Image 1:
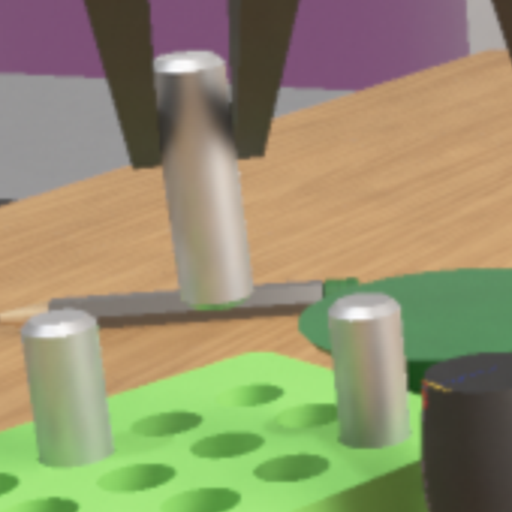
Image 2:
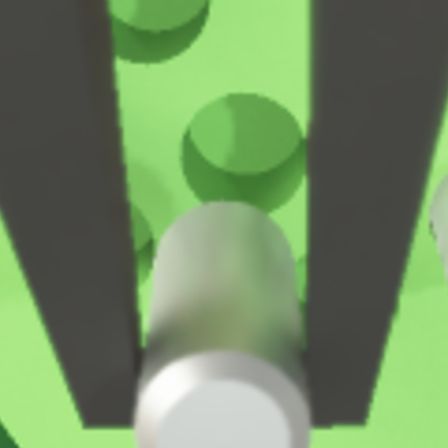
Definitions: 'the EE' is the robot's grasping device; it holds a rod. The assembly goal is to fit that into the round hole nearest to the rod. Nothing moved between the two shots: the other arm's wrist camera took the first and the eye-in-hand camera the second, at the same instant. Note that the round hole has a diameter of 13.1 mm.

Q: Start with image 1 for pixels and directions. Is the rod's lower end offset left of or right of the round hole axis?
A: right

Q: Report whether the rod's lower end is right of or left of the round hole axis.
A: right

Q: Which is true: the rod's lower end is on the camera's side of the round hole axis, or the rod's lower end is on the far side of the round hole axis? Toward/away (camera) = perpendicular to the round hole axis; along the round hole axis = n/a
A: far side

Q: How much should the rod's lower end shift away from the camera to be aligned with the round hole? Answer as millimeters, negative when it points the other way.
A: -3.8

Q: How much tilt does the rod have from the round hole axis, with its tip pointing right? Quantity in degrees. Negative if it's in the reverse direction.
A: 1.0

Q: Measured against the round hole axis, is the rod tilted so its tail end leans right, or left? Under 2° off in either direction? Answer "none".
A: none

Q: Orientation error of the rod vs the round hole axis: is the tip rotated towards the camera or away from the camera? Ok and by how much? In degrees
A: 0.0°

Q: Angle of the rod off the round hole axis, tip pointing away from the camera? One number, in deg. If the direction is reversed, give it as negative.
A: 0.0
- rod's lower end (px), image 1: [218, 302]
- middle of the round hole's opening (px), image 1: [227, 445]
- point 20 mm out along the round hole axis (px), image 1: [214, 339]
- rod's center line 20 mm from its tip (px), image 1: [203, 193]
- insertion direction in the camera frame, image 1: [0.03, 0.96, 0.29]
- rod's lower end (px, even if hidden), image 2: [225, 263]
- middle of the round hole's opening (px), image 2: [244, 156]
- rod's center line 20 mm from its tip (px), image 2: [224, 333]
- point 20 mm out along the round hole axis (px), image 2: [241, 207]
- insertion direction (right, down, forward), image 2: [-0.02, -0.39, 0.92]
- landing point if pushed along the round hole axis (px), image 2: [230, 192]
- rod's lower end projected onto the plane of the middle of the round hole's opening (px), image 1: [233, 436]
